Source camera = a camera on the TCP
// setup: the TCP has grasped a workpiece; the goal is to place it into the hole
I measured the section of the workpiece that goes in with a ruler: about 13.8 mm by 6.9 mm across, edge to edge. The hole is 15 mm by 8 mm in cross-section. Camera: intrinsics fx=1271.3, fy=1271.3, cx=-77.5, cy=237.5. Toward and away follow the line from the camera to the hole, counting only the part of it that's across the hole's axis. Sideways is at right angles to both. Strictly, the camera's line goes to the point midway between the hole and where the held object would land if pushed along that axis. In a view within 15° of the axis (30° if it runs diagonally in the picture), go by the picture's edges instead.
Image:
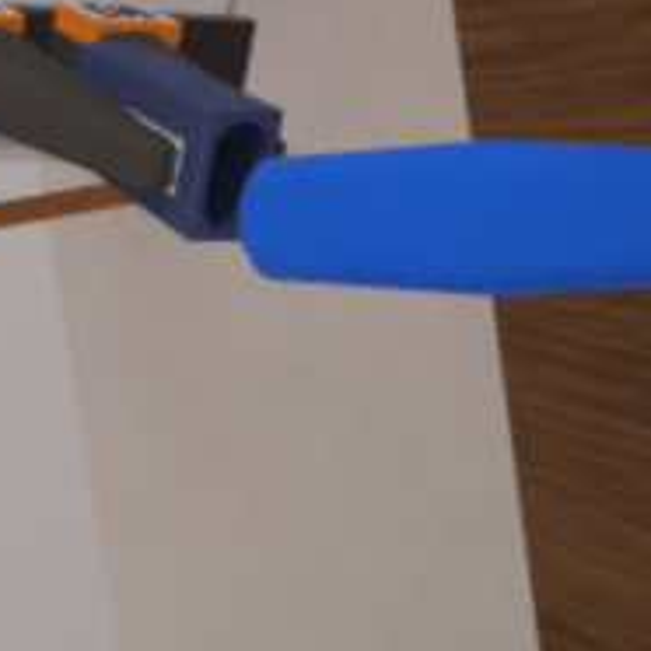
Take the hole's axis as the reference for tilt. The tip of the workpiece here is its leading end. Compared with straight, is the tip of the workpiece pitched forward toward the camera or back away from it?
The tip is pitched back away from the camera.
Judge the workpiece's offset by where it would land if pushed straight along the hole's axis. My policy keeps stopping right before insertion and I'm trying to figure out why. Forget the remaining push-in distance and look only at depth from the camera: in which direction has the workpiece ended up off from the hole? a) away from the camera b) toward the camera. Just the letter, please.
b
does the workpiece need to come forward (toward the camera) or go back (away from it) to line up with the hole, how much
back, 7.9 mm
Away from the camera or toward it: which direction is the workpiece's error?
Toward the camera.
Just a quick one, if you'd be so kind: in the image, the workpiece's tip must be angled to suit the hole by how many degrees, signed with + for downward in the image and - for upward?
-18°
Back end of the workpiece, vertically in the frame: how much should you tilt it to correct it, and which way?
18°, down
